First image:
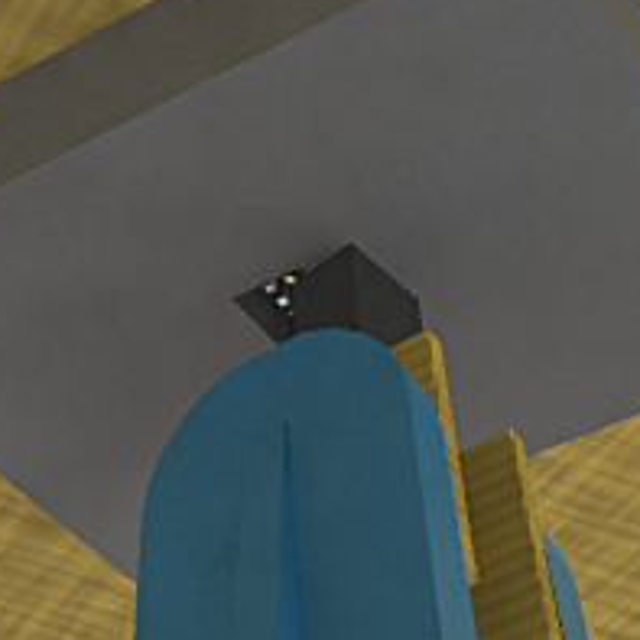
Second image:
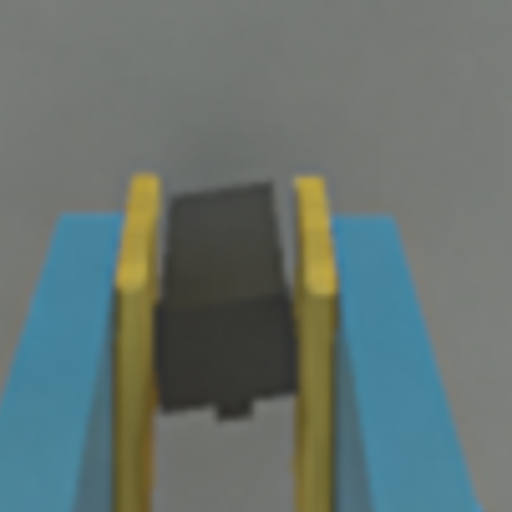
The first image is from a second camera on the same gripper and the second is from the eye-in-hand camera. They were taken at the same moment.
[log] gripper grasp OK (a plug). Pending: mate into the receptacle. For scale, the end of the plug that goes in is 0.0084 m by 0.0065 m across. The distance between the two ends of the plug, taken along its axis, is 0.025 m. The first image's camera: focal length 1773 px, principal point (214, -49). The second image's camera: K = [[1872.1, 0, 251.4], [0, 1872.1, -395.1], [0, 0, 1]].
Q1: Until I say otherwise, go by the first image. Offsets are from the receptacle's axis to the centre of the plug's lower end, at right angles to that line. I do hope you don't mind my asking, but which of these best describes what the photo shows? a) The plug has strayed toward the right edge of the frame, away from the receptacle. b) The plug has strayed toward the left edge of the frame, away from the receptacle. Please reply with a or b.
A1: a
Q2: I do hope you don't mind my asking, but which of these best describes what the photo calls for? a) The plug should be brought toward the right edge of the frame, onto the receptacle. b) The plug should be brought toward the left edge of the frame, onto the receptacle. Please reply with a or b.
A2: b
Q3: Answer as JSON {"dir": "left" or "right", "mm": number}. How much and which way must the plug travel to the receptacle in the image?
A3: {"dir": "left", "mm": 5.1}
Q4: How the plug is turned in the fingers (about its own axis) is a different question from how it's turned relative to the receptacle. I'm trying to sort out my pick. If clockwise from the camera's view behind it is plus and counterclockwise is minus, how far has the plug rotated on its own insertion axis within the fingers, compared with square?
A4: -9°
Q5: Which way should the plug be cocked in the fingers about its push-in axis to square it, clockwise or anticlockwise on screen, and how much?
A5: clockwise, 9°
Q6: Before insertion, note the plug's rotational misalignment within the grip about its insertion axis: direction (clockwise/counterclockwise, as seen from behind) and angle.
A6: Counterclockwise, 9°
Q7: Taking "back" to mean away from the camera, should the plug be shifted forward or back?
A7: back
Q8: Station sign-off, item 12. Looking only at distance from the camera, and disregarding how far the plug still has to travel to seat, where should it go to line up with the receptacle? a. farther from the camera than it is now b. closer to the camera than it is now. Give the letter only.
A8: a
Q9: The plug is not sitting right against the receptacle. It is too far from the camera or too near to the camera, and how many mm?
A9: Too near to the camera, by 3.4 mm.
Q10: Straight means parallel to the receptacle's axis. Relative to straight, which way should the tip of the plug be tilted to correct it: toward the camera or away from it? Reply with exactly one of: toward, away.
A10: toward
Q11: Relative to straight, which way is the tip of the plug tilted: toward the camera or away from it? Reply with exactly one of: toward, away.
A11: away
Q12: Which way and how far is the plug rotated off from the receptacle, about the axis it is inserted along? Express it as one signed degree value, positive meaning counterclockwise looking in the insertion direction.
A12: +9°
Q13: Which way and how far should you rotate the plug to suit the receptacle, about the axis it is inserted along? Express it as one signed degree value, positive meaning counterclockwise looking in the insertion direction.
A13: -9°
